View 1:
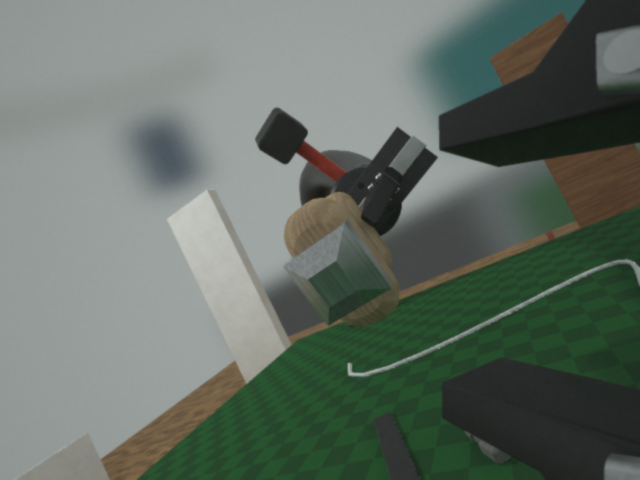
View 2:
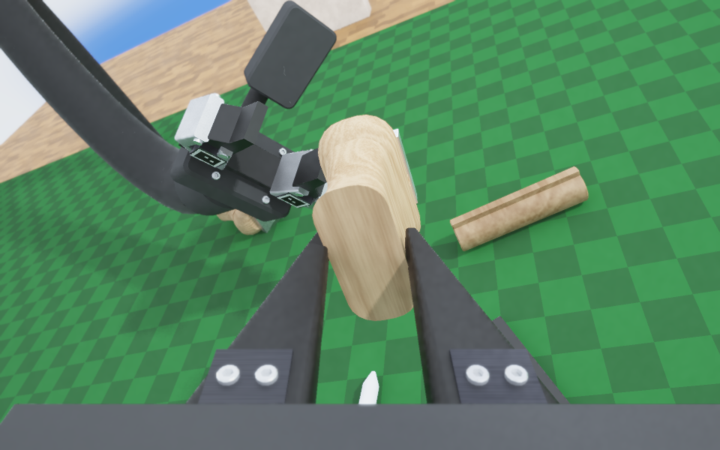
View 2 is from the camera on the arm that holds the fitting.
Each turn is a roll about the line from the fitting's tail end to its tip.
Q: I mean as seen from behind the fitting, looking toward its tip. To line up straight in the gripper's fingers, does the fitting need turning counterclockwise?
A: No
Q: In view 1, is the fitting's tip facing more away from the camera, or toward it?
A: Toward
